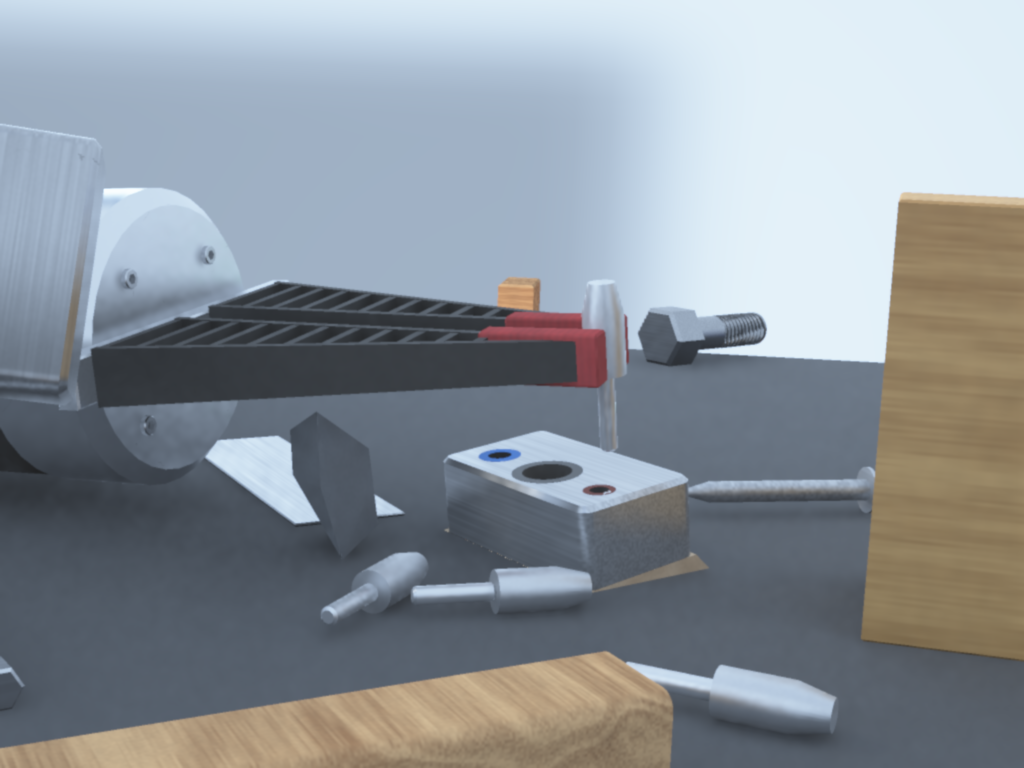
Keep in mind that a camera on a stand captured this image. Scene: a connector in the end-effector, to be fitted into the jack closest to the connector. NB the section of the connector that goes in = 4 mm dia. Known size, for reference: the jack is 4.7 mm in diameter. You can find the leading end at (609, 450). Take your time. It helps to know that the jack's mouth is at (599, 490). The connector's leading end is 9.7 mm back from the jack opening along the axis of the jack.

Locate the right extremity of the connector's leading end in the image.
(615, 449)
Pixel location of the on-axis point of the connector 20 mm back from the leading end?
(605, 365)
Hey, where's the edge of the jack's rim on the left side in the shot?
(589, 490)
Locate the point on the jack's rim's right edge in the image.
(609, 489)
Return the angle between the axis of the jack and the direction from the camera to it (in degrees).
71.2
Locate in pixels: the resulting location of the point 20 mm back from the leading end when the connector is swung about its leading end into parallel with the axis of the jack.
(605, 365)
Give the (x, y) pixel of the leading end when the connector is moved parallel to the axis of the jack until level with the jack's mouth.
(610, 490)
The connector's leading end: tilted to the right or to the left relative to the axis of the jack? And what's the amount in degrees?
0.0°
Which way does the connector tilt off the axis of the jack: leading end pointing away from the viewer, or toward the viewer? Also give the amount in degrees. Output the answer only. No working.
0.0°
